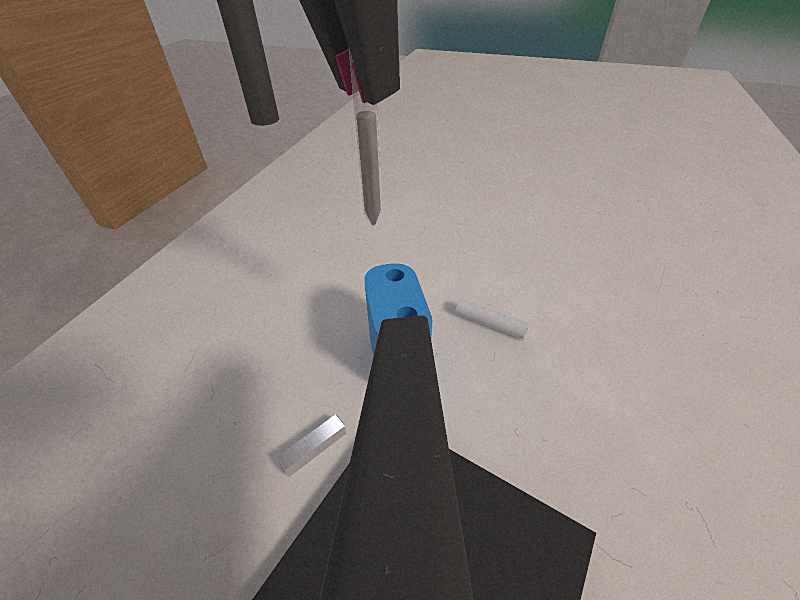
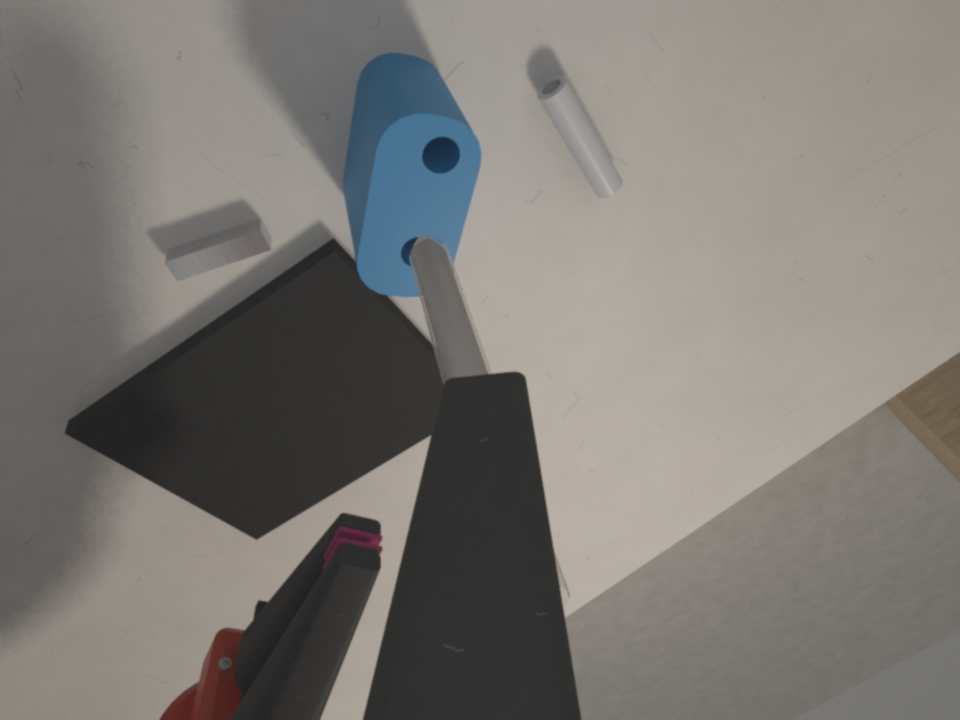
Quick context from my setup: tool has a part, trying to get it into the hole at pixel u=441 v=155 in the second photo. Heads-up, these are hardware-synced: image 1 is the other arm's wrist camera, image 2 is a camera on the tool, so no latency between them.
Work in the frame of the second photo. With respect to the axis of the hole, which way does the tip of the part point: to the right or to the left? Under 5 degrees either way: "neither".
neither

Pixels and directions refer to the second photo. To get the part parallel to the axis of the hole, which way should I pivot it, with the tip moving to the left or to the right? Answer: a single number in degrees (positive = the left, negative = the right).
1

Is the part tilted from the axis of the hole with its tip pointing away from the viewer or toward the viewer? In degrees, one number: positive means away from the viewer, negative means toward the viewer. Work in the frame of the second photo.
-1
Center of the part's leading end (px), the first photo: [373, 225]
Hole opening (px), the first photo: [394, 275]
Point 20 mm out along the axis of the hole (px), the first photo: [394, 247]
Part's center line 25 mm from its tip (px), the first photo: [370, 179]
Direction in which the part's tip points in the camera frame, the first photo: [0.01, 0.69, 0.72]
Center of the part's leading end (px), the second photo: [423, 237]
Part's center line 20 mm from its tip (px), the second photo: [438, 285]
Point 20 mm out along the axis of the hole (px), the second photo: [455, 187]
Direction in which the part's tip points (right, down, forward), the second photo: [-0.22, -0.66, 0.72]
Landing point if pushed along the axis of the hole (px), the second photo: [399, 166]
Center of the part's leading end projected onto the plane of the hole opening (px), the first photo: [377, 283]

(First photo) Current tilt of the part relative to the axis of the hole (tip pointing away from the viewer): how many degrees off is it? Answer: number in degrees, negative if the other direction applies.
1

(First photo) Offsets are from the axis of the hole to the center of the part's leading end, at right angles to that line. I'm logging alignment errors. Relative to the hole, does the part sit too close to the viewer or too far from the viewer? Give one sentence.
It sits too close to the viewer.

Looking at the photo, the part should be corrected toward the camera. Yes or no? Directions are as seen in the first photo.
No
